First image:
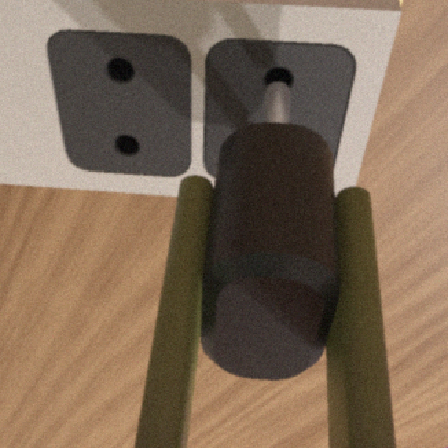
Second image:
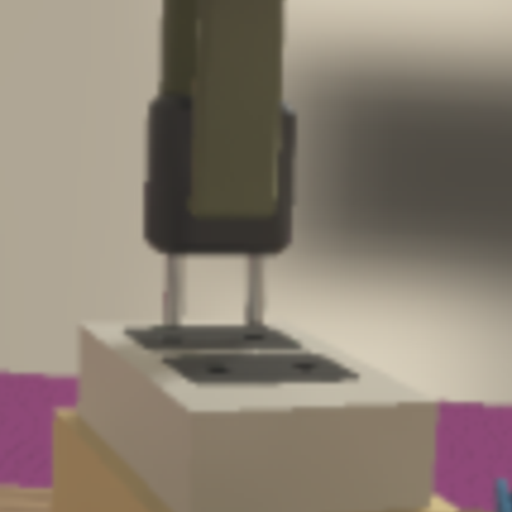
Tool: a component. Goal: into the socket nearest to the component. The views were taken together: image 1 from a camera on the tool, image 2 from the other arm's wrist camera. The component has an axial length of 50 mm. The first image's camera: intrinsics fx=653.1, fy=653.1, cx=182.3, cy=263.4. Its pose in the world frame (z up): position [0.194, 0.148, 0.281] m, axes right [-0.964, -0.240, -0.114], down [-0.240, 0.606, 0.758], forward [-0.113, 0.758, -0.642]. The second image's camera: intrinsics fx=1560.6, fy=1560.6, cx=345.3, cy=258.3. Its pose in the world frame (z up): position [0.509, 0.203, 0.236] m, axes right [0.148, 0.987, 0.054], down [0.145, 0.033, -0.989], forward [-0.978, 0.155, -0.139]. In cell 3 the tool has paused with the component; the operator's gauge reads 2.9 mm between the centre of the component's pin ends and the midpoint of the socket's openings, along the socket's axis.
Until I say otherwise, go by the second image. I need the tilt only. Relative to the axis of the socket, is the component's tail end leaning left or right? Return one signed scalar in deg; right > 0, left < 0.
0
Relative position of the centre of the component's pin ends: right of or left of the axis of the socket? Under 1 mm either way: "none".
none
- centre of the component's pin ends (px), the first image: (273, 129)
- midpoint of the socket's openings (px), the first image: (273, 119)
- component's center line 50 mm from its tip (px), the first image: (265, 331)
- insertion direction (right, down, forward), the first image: [0.11, -0.76, 0.64]
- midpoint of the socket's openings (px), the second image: (212, 337)
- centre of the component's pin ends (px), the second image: (213, 325)
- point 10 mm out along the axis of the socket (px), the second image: (214, 293)
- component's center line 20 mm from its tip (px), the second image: (217, 235)
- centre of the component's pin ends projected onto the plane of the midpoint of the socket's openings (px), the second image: (213, 337)
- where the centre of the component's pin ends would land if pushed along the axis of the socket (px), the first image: (273, 120)
